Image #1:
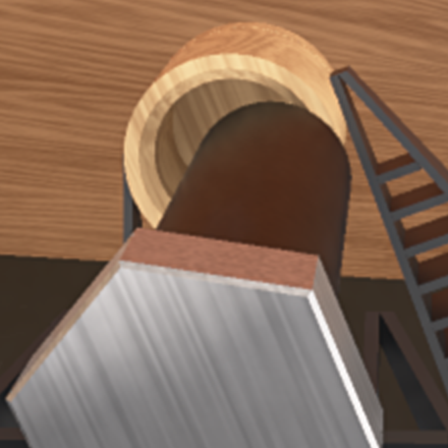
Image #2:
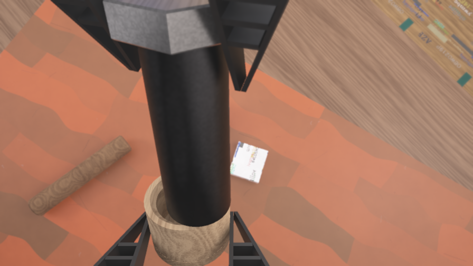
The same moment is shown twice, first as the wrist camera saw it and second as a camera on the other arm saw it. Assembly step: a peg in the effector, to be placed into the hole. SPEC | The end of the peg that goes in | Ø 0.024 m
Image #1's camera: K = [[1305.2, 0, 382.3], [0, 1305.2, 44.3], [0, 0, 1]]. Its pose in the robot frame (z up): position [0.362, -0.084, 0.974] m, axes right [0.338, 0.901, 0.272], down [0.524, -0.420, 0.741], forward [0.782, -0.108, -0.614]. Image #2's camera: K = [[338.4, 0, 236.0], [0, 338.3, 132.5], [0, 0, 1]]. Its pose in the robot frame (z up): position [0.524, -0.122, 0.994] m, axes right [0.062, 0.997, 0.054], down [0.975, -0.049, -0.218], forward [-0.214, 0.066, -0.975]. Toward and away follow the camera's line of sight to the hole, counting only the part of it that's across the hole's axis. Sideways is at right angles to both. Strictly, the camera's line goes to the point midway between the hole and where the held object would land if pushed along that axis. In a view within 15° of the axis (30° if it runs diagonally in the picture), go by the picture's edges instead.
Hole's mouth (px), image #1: (232, 159)
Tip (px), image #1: (272, 177)
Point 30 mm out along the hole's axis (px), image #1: (202, 229)
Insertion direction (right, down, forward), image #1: [0.02, -0.22, 0.98]
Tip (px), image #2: (198, 200)
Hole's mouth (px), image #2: (187, 195)
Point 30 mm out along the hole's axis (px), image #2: (179, 133)
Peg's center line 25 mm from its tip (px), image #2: (193, 149)
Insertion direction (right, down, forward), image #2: [0.00, 0.80, 0.60]
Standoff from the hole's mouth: 1.7 mm
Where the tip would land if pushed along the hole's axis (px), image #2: (199, 204)
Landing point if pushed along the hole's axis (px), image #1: (273, 174)

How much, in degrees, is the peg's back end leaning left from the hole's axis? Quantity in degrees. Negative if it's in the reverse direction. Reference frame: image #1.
0

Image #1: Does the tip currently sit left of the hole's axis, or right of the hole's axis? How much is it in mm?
6.7 mm right

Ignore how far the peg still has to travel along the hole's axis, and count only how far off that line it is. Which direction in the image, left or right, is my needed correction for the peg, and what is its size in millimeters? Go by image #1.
Left, 6.7 mm

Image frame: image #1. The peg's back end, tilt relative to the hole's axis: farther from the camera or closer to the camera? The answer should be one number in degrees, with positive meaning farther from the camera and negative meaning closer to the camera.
0

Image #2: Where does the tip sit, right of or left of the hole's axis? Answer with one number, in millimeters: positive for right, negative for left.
4.1
